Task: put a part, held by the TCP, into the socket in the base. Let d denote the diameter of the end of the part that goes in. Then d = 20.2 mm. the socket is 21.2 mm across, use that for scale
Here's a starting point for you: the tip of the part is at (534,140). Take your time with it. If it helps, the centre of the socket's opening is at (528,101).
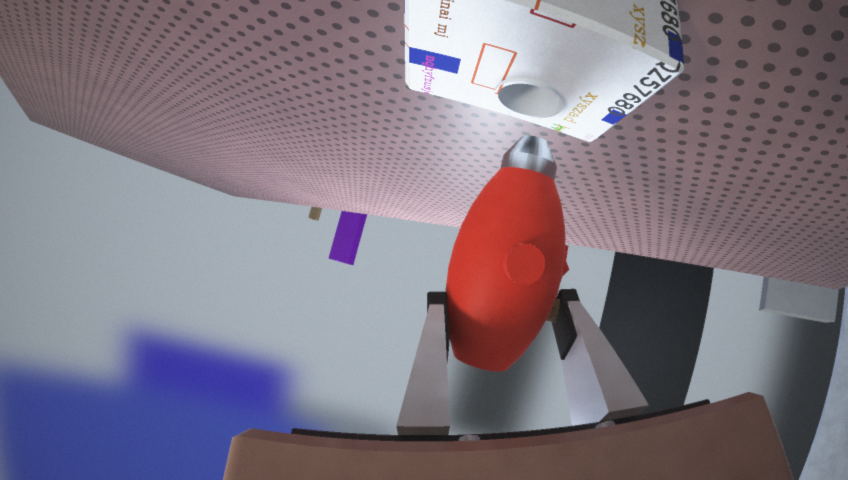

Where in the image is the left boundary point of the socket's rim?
(497,95)
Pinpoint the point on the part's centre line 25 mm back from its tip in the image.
(520,205)
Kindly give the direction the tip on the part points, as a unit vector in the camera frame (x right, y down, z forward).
[0.24, -0.97, 0.02]
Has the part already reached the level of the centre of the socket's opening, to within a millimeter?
No
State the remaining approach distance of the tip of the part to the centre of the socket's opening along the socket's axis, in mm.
6.8 mm
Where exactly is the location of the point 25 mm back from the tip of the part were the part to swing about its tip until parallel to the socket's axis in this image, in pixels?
(521,204)
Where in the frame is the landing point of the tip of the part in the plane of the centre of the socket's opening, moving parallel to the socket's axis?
(537,124)
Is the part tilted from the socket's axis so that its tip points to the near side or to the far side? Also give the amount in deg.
5.0° to the near side
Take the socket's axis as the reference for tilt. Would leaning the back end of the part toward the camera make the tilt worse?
No
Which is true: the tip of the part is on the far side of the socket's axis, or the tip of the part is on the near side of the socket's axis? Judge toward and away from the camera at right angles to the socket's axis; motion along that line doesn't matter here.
Far side
